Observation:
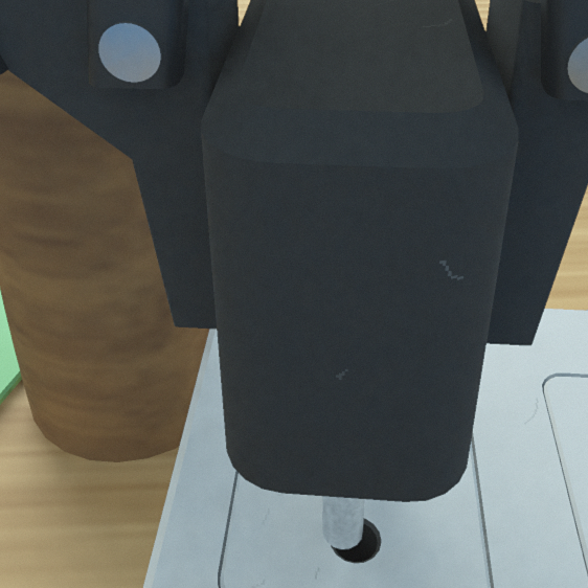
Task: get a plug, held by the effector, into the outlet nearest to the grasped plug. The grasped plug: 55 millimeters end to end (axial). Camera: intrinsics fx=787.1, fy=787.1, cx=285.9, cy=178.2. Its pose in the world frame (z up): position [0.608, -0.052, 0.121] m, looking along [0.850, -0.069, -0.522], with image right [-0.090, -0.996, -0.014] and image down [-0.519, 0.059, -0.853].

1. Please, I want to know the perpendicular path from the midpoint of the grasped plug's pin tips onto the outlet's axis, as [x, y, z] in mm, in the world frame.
[1.3, -1.7, 0.0]
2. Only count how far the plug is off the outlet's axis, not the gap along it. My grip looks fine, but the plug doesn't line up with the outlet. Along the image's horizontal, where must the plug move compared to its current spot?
To the right of it.
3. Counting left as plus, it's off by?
1.4 mm
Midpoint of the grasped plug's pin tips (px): (345,461)
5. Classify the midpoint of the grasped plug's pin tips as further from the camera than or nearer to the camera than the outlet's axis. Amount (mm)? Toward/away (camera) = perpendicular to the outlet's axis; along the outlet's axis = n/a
Nearer, 1.6 mm
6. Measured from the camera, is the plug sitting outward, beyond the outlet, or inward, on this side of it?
Inward
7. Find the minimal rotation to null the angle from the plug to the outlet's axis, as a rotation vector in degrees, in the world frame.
[0, 0, 0]
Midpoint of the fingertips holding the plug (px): (351,282)
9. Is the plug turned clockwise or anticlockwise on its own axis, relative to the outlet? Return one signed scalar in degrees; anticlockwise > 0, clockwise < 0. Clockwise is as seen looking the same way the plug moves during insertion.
0
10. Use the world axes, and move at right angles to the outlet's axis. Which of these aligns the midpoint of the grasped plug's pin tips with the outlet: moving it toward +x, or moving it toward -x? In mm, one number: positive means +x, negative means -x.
1.3
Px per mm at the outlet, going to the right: 8.2
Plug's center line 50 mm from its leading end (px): (359,73)
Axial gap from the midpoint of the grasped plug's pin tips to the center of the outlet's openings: 3.1 mm
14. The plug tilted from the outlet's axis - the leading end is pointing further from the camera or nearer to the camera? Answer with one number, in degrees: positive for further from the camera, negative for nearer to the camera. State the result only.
0
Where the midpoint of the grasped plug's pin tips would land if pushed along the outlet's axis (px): (344,478)
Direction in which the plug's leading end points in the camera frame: [0.01, 0.85, 0.52]
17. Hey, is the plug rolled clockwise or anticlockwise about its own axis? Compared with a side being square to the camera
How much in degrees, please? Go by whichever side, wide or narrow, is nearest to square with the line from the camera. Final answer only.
0°
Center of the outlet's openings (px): (356,468)
